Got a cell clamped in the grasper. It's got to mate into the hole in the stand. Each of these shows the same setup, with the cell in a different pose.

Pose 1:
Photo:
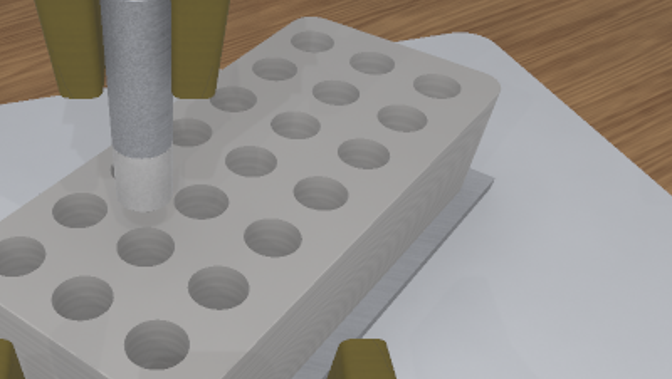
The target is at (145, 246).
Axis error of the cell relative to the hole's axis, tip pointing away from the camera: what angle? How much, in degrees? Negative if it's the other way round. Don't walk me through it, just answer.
0
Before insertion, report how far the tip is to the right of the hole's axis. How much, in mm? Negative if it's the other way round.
0

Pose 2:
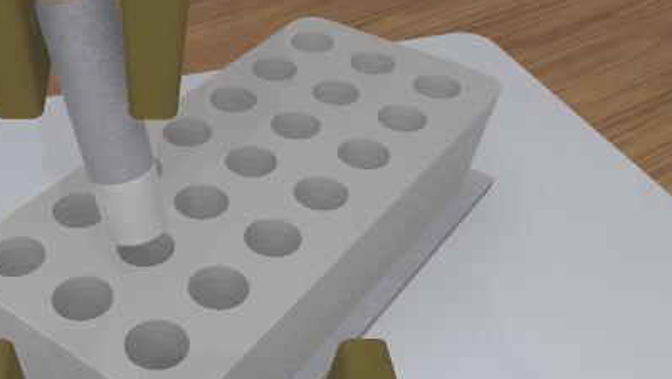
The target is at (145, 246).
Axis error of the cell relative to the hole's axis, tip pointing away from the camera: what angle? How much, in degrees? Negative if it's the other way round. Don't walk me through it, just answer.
-8
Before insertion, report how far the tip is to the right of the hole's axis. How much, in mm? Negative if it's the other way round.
-2

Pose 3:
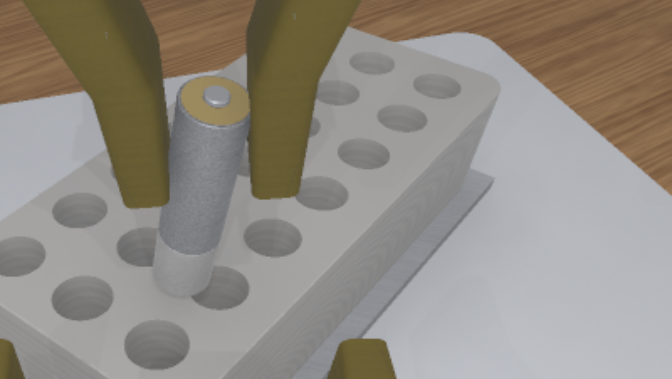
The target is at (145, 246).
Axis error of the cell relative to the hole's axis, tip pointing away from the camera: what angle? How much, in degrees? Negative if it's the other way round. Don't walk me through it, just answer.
8
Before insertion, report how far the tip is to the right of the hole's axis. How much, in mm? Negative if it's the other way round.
9

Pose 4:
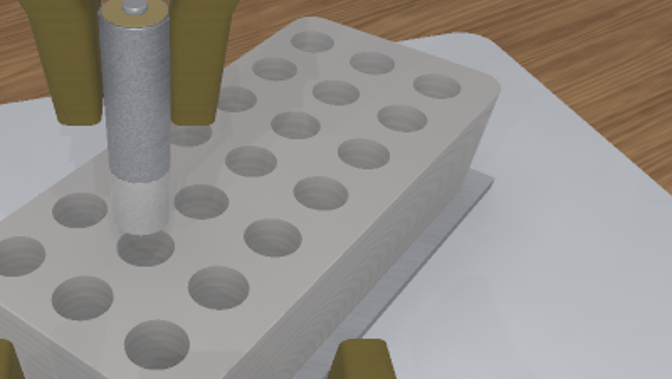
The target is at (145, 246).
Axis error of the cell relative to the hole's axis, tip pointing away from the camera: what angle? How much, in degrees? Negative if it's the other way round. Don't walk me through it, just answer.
0
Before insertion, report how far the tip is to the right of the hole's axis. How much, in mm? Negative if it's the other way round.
-1

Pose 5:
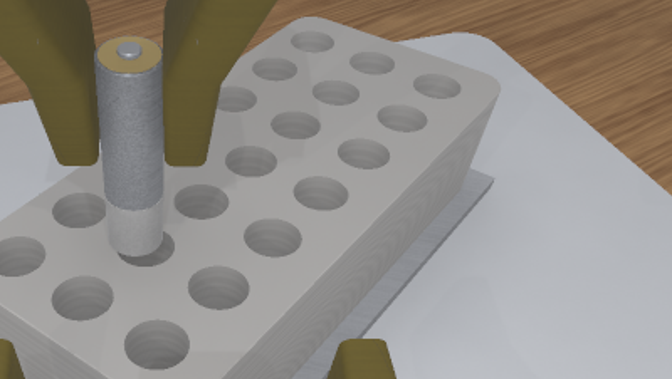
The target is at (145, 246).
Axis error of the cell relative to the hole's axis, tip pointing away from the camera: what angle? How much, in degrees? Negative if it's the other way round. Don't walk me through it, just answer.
3
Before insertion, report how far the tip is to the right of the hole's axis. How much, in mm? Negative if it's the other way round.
-3

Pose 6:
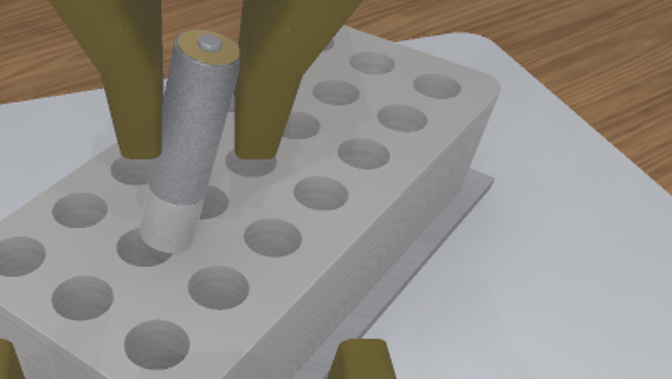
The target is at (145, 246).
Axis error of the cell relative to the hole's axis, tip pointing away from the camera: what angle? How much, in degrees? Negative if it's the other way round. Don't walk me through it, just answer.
1
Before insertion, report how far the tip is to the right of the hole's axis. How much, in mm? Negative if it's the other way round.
5

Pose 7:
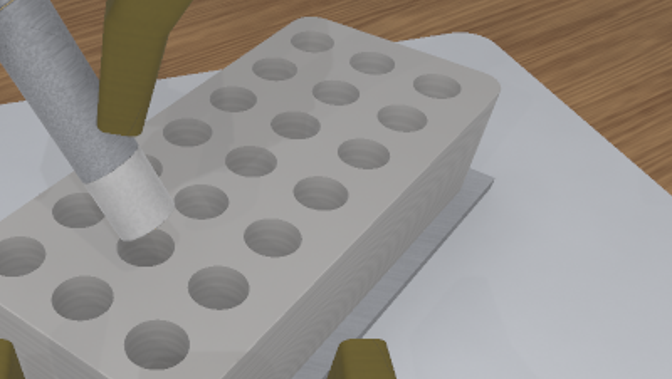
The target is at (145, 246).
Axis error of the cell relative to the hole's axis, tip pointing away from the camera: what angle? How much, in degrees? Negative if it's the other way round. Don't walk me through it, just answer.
-19
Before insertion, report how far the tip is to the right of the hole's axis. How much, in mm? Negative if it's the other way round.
1
